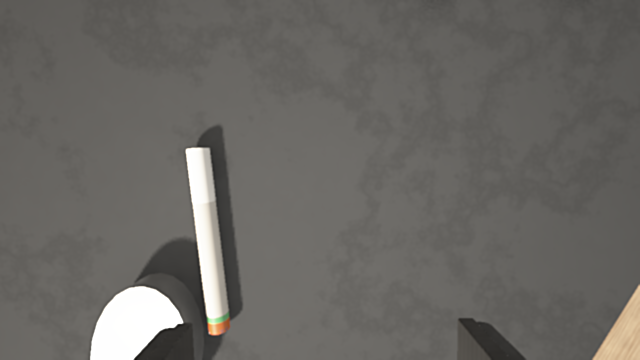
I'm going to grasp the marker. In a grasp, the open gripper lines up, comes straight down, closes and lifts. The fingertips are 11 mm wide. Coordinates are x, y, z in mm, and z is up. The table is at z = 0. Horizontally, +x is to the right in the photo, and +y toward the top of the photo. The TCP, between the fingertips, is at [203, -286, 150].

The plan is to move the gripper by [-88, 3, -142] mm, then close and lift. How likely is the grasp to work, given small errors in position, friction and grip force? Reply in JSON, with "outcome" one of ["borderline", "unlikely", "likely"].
{"outcome": "borderline"}

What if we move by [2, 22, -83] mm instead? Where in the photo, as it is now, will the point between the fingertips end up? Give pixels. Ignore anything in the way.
[326, 217]

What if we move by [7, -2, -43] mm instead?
[340, 288]
